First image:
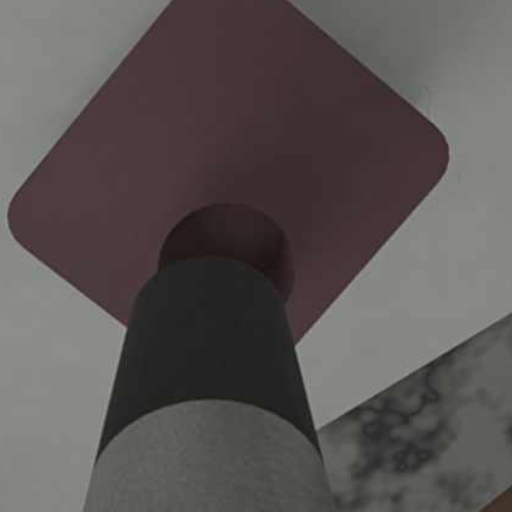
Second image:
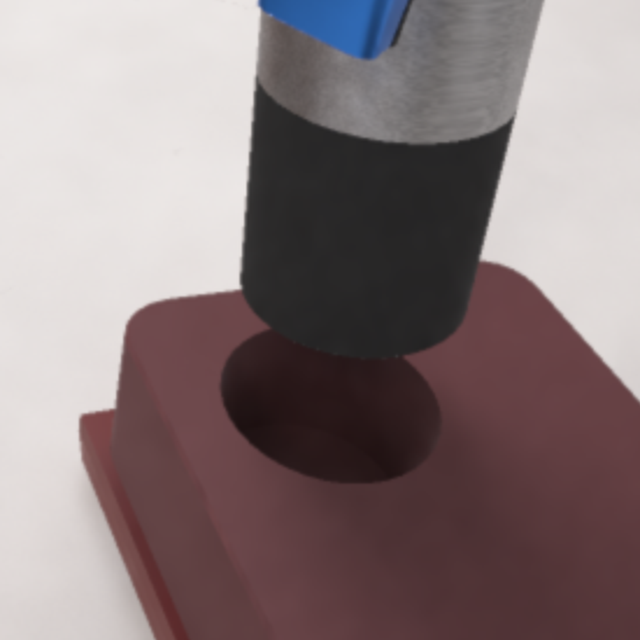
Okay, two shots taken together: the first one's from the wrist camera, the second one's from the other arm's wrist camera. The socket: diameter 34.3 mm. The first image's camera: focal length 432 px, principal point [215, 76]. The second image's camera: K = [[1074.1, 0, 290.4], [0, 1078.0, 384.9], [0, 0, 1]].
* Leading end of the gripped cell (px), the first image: [208, 326]
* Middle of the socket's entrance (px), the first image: [226, 270]
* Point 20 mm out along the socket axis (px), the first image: [230, 322]
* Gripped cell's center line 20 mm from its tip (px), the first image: [208, 418]
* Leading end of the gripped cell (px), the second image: [353, 287]
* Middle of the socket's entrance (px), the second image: [332, 398]
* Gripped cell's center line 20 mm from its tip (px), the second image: [373, 163]
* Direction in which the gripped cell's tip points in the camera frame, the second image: [-0.09, 0.76, 0.65]
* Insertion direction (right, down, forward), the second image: [-0.20, 0.72, 0.66]
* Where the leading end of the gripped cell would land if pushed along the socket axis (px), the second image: [327, 374]
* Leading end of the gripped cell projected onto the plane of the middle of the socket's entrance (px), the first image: [209, 281]
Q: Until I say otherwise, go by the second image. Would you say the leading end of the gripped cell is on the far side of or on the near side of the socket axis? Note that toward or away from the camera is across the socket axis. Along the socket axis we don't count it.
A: Far side
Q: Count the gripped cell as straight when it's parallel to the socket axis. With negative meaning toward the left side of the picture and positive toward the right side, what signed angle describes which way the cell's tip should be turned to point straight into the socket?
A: -6.4°
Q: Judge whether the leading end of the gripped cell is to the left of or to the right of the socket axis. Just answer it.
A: Left
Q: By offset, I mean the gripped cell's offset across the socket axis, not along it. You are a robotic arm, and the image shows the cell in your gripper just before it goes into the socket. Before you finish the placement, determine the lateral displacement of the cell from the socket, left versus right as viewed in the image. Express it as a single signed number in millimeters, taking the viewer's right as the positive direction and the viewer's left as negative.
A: -2 mm
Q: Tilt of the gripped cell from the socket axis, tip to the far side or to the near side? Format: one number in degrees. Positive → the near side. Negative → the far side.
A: 0.8
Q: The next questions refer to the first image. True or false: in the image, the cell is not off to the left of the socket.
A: False
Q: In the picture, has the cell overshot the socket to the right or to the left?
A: It has overshot to the left.
